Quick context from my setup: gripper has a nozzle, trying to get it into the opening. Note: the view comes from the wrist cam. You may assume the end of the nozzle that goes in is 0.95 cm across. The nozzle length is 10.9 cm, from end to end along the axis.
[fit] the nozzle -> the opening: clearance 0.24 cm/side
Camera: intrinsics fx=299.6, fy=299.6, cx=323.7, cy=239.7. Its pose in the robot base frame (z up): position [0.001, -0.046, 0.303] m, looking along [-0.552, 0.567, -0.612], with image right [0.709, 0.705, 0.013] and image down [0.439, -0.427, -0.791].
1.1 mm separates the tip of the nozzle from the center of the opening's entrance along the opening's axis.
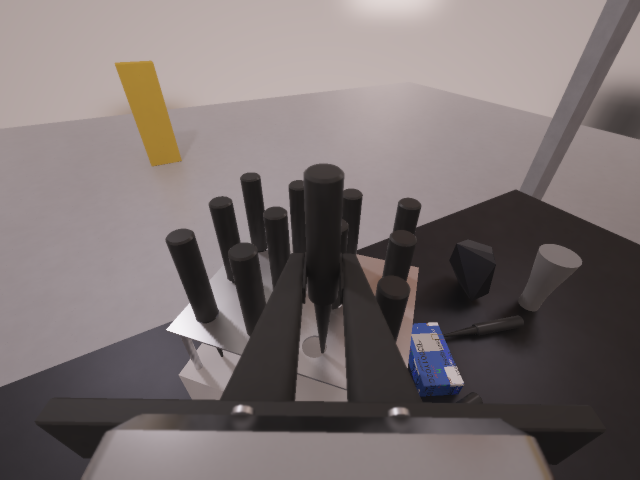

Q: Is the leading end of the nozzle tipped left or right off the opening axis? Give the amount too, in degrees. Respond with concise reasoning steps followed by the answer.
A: Leading end at [322, 352]
50 mm back along its center line: [323, 291]
If it were straight, that would be at [323, 290]
The difference has a component of 0.6 px left
At about 2.2 px/mm, that's 0.6 / 2.2 = 0.3 mm
Its upper end leans asin(0.3 / 50) = 0° that way
Final answer: 0°

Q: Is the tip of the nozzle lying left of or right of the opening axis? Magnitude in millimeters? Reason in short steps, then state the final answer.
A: Leading end at [322, 352], opening at [314, 346]
Gap along the axis ≈ 1.1 mm
Pushed straight in, it lands at [322, 353]
Its miss has a component of 8.2 px right
Scale that way ≈ 1.77 px/mm
Offset = 8.2 / 1.77 = 4.6 mm
Final answer: right, 4.6 mm

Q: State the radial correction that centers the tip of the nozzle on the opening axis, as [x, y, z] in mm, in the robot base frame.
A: [-6.3, -0.3, 0.0]

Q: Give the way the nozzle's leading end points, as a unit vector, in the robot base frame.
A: [-0.01, 0.01, -1.00]

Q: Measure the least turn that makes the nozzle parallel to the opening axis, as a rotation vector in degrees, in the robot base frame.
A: [-1, 0, 0]

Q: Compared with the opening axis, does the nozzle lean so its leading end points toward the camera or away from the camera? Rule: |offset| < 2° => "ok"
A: ok

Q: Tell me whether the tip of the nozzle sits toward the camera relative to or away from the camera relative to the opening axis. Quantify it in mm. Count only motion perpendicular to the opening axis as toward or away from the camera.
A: toward, 4.2 mm

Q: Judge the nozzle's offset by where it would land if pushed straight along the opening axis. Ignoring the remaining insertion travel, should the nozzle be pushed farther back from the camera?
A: Yes.
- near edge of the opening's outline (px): [314, 357]
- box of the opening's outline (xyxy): [302, 335, 326, 357]
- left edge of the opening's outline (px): [302, 346]
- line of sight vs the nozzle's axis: 31°
